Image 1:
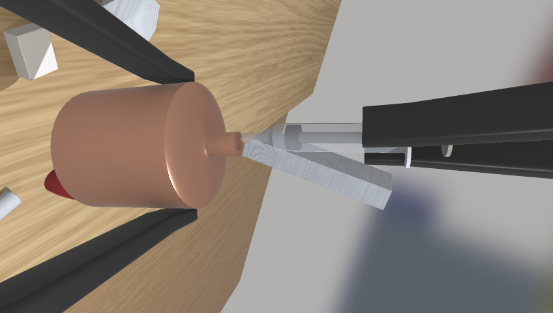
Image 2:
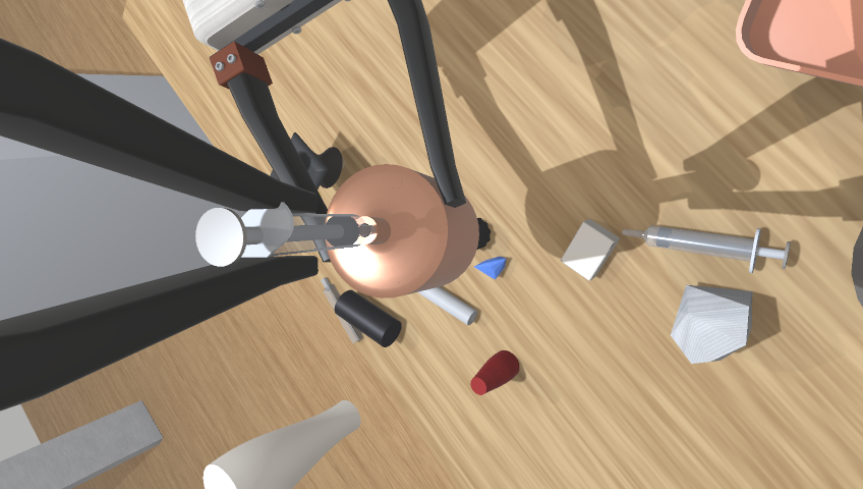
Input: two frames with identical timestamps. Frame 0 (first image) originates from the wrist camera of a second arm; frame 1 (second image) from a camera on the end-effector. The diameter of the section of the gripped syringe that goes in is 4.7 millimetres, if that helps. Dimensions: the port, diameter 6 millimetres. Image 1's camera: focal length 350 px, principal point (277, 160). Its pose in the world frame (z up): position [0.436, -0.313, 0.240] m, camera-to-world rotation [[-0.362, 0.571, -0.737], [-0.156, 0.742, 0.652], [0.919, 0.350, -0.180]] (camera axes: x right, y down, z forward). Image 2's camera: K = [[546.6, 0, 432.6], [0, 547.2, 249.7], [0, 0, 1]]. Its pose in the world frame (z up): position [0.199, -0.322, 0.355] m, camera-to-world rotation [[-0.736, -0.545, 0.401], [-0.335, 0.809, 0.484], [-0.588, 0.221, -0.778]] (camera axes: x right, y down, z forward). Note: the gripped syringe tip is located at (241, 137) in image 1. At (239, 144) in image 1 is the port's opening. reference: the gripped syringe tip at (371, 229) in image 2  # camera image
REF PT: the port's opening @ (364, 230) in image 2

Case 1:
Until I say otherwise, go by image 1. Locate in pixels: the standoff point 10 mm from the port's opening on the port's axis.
(259, 143)
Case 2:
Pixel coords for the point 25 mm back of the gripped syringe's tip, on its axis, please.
(293, 137)
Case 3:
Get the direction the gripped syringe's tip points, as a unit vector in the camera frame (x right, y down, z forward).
[-0.97, -0.02, 0.24]
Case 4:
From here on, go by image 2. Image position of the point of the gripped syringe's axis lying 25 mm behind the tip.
(341, 231)
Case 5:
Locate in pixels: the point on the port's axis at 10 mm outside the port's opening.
(353, 229)
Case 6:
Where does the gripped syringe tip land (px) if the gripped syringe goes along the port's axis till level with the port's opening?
(372, 229)
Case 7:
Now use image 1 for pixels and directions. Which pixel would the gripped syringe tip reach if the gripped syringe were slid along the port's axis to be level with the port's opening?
(240, 137)
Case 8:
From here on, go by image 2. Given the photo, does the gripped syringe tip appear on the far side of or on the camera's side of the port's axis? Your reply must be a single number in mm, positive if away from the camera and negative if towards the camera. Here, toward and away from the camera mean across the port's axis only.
-3.6
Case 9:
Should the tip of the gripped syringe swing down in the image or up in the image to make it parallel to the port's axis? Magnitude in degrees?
3° down
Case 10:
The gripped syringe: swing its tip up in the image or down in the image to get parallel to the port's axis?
Down
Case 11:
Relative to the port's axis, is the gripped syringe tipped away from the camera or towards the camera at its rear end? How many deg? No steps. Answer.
1° away
